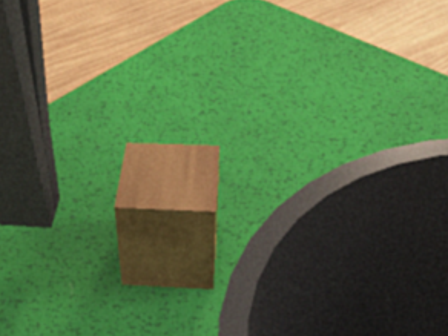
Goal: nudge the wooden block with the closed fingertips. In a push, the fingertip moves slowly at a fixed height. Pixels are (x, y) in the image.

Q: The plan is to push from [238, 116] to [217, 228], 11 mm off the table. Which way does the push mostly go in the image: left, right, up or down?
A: down

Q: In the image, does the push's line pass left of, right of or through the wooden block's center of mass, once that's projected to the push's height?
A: Right of it

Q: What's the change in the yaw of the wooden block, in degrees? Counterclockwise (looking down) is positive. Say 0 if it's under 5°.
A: -31
